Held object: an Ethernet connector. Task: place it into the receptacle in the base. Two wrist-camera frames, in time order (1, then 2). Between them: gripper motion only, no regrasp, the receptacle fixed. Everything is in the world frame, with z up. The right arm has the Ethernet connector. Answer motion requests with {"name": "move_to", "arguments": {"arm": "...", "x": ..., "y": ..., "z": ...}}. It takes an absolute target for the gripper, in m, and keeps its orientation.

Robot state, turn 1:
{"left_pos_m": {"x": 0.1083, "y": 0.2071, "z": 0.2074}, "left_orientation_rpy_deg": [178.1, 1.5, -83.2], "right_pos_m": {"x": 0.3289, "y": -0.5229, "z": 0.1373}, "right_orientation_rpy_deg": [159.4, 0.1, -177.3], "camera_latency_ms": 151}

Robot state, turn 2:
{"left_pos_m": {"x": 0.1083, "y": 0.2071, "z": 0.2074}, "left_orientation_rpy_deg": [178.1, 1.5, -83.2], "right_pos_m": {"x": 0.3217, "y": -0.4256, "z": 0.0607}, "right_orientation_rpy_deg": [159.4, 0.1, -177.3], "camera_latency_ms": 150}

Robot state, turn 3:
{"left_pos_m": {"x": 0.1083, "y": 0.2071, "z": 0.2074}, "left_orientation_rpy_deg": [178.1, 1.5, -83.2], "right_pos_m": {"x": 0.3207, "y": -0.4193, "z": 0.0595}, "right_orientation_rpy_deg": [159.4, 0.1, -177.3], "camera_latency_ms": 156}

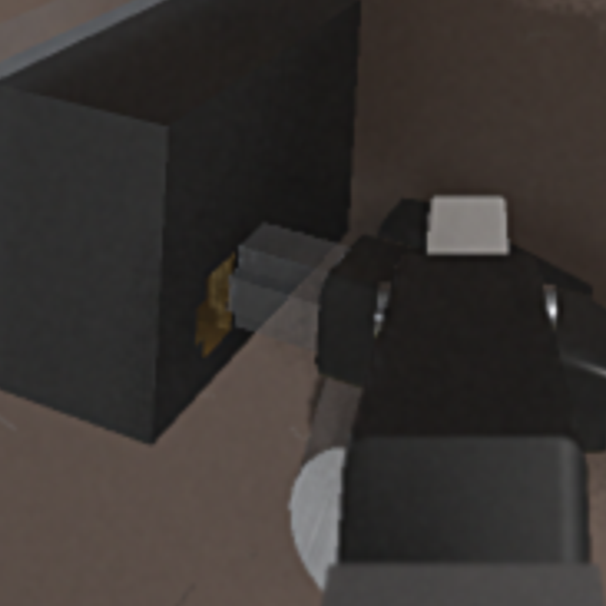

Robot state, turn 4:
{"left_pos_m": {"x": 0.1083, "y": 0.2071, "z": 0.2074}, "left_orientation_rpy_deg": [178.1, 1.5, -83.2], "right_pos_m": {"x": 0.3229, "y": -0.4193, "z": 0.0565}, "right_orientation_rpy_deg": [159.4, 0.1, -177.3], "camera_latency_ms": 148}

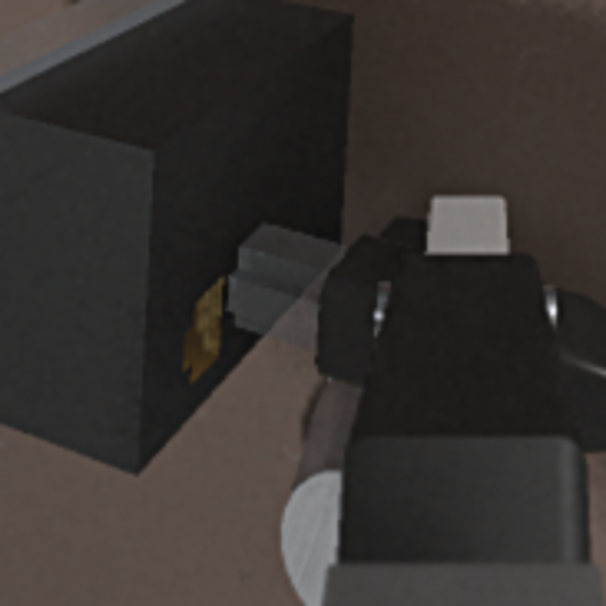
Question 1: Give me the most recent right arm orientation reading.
[159.4, 0.1, -177.3]
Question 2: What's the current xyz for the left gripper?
{"x": 0.1083, "y": 0.2071, "z": 0.2074}
